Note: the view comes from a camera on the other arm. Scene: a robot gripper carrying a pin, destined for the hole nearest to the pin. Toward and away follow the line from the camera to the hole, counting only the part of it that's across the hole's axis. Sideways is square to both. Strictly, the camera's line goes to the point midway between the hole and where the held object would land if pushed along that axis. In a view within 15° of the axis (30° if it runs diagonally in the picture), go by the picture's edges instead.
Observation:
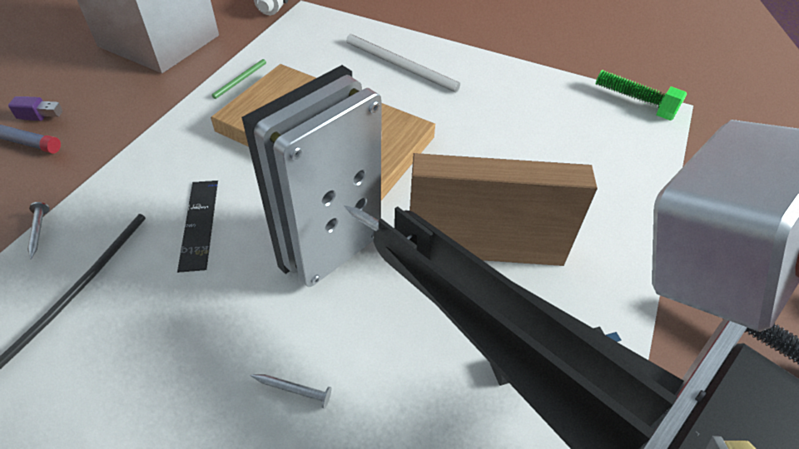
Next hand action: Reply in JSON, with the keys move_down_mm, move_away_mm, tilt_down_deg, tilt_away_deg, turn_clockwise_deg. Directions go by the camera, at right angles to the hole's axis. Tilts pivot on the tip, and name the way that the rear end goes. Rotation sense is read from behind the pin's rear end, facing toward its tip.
{"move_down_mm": 1.7, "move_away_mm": 2.9, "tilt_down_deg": 6, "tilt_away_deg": 2, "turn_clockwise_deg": 0}
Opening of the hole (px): (328,198)
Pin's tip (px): (344,206)
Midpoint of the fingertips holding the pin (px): (387,227)
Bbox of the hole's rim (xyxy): [322, 191, 334, 204]
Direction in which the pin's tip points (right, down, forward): [-0.77, -0.45, 0.46]
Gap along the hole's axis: 11.0 mm
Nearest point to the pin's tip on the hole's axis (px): (344,211)
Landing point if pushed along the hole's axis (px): (328,193)
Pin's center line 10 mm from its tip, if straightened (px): (359,218)
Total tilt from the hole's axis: 7°
